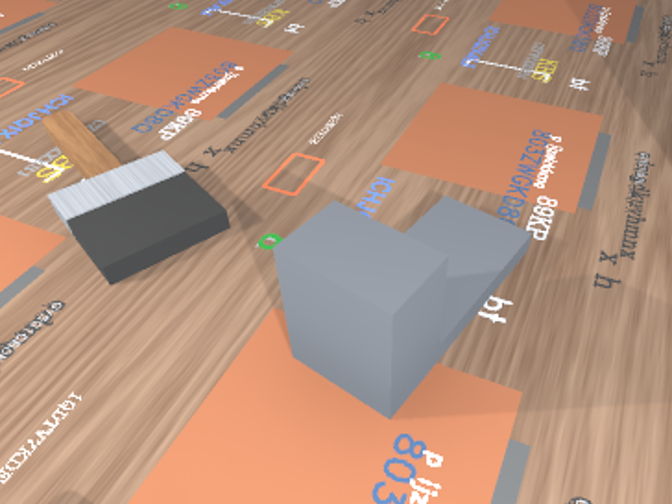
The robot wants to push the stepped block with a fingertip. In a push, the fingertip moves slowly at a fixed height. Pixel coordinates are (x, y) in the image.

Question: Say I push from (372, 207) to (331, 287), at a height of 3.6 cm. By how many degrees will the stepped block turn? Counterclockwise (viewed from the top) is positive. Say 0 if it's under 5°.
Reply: 27
